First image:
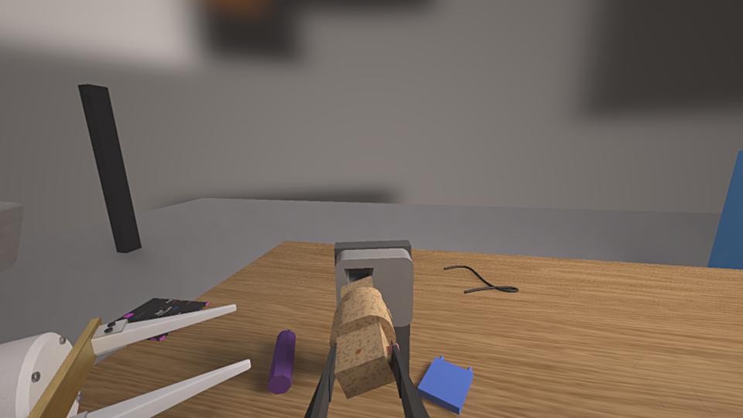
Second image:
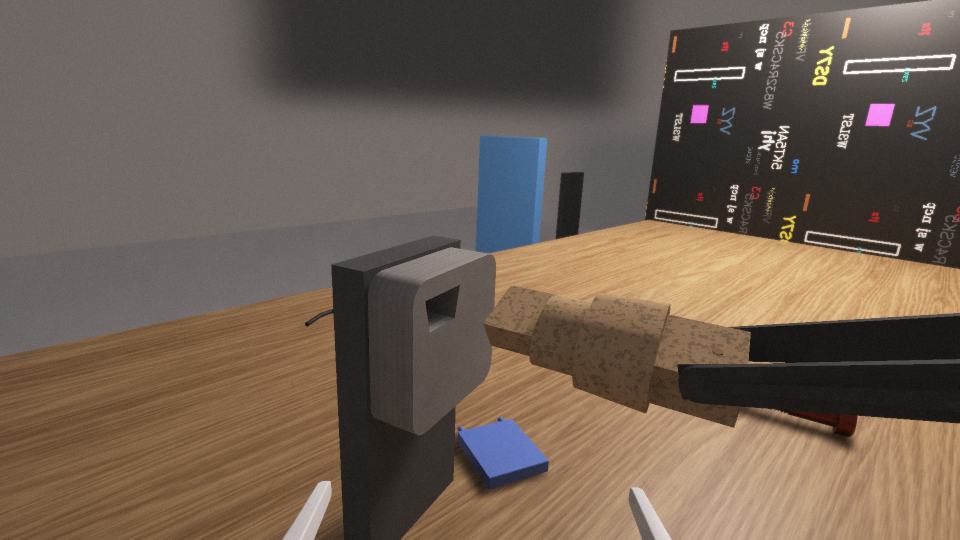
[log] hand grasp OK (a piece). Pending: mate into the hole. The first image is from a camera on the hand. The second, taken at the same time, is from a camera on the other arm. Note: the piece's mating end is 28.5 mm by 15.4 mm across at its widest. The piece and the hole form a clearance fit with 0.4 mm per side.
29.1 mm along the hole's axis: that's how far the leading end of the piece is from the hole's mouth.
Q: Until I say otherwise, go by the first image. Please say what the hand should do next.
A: Twist the piece 20 degrees clockwise, as seen from its tail end. Move the piece 3 mm away from the camera. Then guide it straight in.
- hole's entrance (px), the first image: (359, 275)
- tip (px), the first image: (359, 288)
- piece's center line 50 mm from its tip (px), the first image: (361, 324)
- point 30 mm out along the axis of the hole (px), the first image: (359, 291)
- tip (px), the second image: (498, 317)
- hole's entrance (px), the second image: (443, 308)
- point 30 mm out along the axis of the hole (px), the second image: (499, 322)
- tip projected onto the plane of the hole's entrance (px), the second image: (443, 303)
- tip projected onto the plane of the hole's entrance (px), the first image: (359, 273)
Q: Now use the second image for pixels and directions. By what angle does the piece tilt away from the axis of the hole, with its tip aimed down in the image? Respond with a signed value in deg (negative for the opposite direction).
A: -1
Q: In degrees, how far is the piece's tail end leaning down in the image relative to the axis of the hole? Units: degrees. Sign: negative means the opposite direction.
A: 1
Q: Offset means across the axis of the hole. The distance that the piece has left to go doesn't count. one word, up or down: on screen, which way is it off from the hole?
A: up
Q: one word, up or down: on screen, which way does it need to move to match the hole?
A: down
